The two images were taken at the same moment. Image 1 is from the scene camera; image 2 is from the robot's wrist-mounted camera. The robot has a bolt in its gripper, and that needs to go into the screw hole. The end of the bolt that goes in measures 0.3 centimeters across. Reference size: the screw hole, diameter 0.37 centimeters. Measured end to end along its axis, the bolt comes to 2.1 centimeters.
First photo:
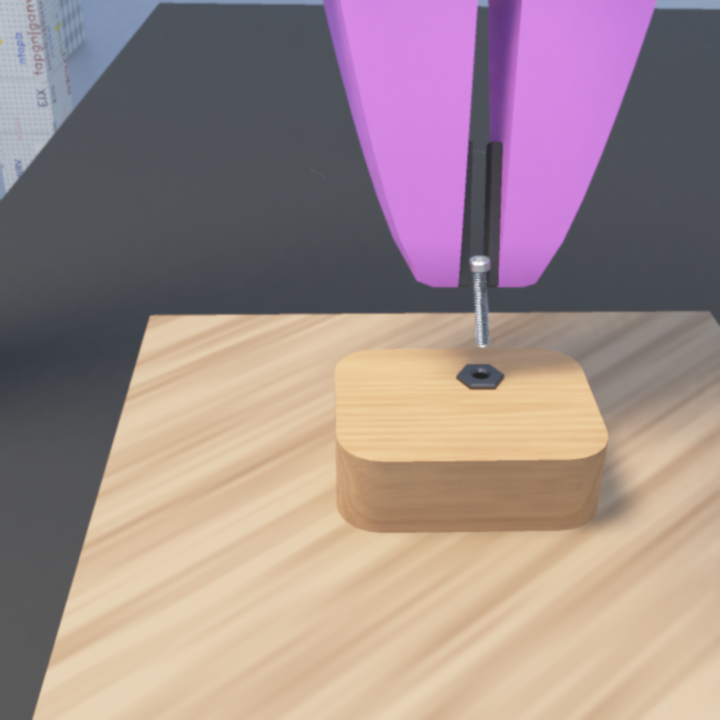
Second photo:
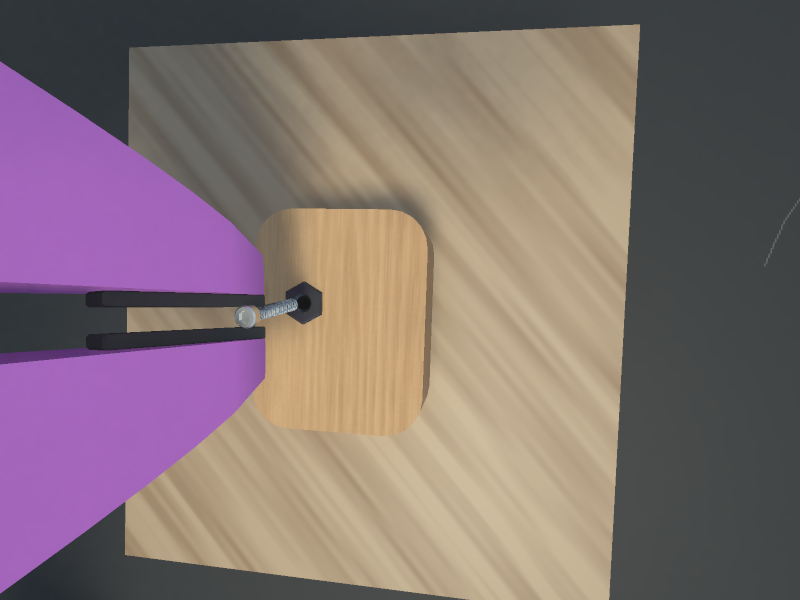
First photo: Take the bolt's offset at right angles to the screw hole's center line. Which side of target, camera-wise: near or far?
Near.

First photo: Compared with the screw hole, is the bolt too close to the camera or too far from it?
Too close

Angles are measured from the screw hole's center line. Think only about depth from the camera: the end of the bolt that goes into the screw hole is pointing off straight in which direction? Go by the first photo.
Toward the camera

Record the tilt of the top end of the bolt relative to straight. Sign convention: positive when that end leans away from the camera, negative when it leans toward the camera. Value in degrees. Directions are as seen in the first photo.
3.0°

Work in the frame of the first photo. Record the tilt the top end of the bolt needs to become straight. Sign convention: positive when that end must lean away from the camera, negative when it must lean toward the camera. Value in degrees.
-3.0°

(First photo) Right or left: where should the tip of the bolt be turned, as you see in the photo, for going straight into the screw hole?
left

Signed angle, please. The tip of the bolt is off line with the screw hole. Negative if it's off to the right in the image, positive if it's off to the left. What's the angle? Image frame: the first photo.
-5.9°
